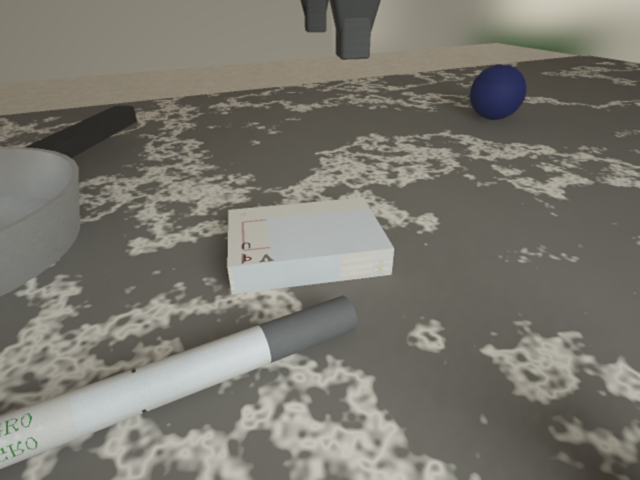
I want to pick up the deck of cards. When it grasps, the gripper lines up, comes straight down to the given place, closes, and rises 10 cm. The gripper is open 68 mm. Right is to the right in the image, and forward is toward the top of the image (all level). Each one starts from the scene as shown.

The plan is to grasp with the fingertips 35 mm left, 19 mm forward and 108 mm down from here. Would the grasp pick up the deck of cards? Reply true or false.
true

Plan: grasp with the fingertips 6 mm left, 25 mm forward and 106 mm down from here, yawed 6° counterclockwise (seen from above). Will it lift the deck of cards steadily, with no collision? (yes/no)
yes

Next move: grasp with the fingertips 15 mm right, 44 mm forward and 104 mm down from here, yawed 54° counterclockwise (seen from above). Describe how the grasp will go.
It slips out as the fingers close.

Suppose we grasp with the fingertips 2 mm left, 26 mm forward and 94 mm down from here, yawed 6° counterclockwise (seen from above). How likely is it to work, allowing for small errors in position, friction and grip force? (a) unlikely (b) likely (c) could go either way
a

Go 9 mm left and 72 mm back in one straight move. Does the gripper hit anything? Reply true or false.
false

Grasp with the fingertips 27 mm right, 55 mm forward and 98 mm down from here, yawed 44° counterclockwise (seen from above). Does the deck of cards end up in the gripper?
No.

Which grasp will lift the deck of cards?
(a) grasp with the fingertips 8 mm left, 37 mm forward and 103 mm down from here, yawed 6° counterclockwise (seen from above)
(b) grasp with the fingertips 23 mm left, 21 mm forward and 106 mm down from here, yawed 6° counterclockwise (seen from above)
(b)

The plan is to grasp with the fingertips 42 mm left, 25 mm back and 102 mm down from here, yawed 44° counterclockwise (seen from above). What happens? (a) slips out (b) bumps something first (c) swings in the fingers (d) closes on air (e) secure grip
b

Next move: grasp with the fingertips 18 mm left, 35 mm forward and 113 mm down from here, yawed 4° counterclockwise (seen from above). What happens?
A finger hits the deck of cards on the way in.

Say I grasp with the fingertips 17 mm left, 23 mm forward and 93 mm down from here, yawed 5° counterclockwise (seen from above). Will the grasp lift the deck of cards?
No
